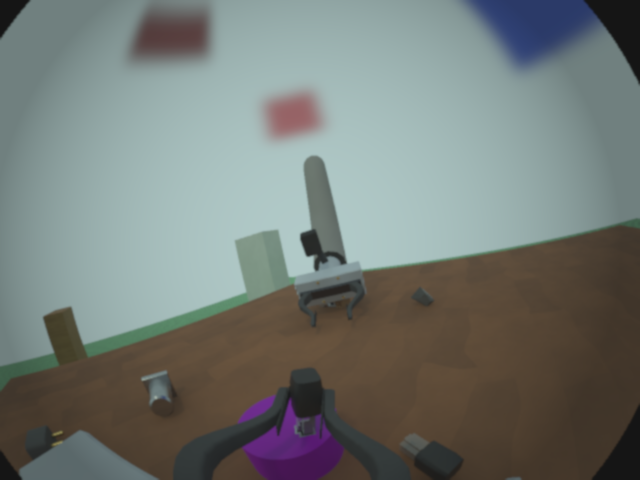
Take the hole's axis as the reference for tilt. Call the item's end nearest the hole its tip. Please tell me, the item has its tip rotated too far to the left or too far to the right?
Too far to the left.

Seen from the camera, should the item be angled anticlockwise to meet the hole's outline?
No

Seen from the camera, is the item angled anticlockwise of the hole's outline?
Yes

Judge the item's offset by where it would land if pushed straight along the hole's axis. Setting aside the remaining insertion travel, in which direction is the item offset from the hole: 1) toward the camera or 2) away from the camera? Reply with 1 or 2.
1

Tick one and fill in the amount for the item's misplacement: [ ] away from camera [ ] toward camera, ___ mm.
Toward camera, 1.5 mm
